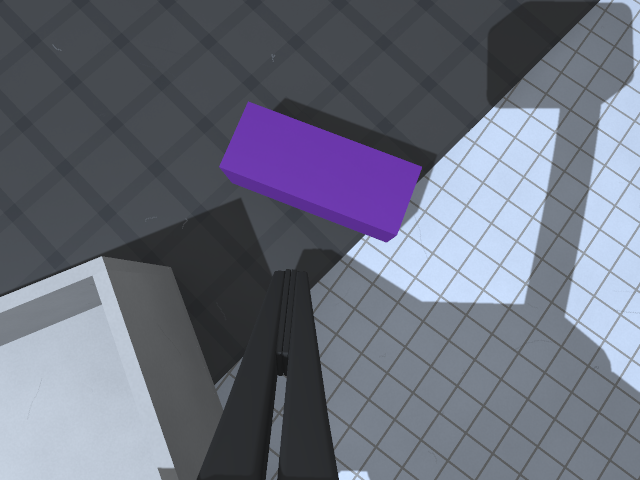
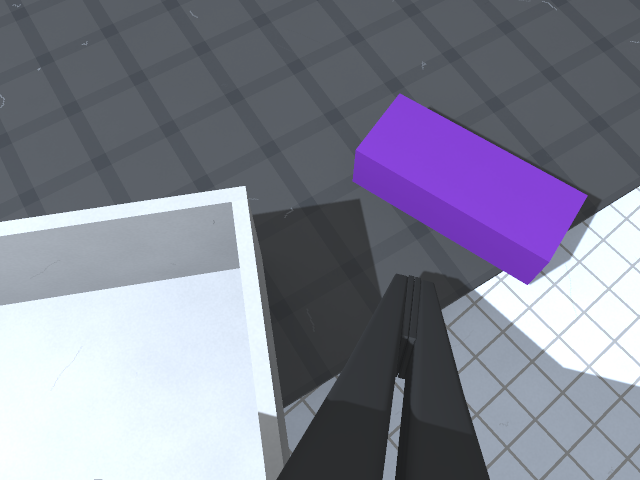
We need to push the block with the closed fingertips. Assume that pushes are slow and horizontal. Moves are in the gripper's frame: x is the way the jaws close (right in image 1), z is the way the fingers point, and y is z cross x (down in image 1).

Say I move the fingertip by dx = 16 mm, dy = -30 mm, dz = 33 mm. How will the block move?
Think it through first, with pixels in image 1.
The push goes from (291, 280) to (337, 164).
In image 1, it goes mostly up.
The center of mass is at (320, 175).
The push's line passes right of the center of mass.
Pushing up, right of the center of mass, turns it counterclockwise.
Answer: It slides, and turns counterclockwise by about 30° (seen from above).

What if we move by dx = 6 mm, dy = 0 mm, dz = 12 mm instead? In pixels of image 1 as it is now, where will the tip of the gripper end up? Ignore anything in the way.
(310, 258)

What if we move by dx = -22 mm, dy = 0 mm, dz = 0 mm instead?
(231, 279)

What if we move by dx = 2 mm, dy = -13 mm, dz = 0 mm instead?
(295, 255)
